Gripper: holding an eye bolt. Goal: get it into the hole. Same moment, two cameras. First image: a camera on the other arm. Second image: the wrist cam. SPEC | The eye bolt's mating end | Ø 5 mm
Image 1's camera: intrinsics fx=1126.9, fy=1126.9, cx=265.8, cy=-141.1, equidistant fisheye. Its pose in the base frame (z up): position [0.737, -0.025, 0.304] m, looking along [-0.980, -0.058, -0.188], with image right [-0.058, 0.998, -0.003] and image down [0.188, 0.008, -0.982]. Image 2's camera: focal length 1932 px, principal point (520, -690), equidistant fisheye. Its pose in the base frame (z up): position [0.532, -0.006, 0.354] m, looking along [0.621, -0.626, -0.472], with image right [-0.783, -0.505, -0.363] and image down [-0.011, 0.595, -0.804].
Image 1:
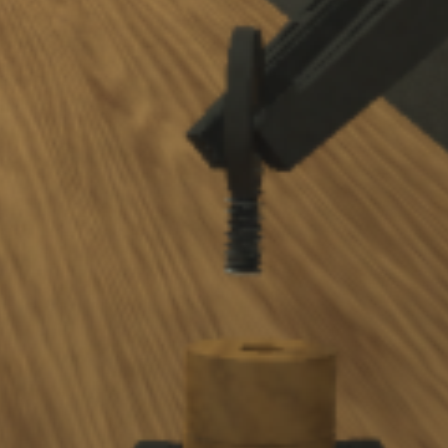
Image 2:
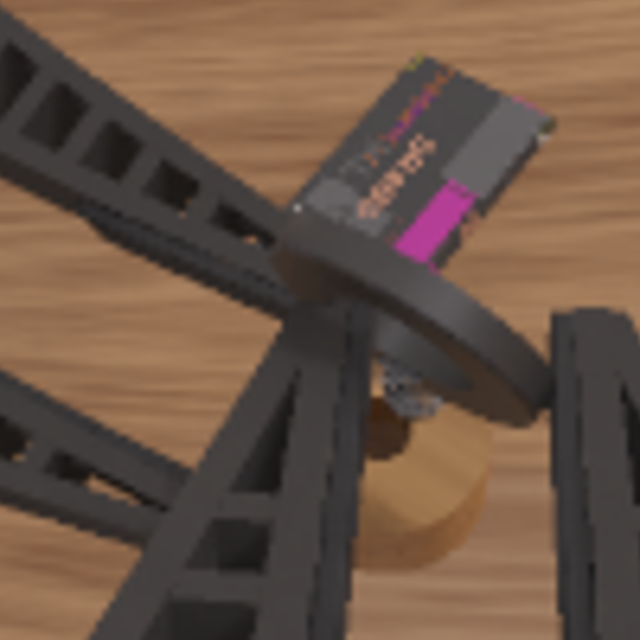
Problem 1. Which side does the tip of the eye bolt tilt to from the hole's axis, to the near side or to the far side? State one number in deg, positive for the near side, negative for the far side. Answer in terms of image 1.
0

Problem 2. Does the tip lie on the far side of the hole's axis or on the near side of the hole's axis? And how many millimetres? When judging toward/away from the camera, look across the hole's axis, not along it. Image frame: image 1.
2.2 mm to the far side

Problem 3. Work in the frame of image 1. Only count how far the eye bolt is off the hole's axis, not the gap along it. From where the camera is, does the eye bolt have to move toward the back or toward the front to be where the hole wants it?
front
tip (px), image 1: (243, 273)
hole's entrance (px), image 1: (261, 348)
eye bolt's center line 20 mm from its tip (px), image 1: (246, 111)
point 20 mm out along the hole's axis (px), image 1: (265, 185)
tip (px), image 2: (416, 392)
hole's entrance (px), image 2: (378, 429)
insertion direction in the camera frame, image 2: [-0.03, 0.71, 0.70]
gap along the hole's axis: 9.0 mm
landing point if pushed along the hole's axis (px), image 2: (417, 416)
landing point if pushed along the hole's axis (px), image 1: (241, 345)
